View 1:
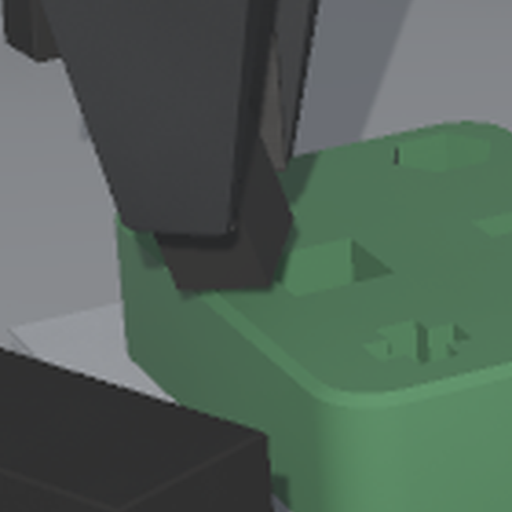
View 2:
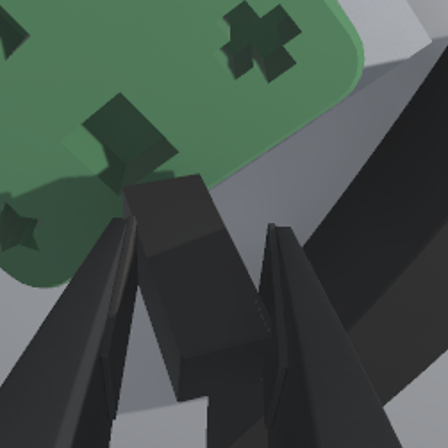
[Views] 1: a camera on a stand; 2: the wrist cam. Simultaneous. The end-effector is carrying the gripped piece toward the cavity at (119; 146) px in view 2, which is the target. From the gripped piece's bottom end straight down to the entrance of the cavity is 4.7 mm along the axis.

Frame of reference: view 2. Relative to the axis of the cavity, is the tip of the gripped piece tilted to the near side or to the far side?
Near side
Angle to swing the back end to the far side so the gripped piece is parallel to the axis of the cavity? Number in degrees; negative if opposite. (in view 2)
-3
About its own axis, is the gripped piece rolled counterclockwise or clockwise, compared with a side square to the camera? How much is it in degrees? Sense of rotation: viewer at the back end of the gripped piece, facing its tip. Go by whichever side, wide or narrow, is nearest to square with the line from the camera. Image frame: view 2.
16° clockwise
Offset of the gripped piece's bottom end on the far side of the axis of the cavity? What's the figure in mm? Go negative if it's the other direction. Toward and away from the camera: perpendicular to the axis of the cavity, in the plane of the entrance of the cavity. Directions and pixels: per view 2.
9.4
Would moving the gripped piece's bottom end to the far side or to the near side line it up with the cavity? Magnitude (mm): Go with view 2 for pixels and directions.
9.4 mm to the near side
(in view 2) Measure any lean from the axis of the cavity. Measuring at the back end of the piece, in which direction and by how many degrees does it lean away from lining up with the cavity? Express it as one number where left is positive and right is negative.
-22°
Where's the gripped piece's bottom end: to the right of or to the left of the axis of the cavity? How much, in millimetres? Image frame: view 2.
11.0 mm right
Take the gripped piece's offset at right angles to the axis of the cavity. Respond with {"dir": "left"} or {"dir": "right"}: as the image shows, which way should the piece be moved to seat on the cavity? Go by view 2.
{"dir": "left"}
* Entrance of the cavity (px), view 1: [323, 266]
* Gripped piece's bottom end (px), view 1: [237, 257]
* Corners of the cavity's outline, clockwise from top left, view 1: [252, 260], [350, 237], [395, 272], [295, 296]
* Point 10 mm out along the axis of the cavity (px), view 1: [319, 210]
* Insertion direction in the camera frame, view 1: [0.06, 0.93, 0.37]
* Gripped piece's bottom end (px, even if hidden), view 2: [160, 207]
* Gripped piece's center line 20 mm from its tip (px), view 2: [188, 278]
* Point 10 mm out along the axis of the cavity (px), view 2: [111, 172]
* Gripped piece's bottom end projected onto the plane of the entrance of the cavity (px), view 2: [162, 194]
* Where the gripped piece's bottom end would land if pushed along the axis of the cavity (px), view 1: [239, 283]
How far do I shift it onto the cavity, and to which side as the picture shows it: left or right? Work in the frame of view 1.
13.8 mm to the right
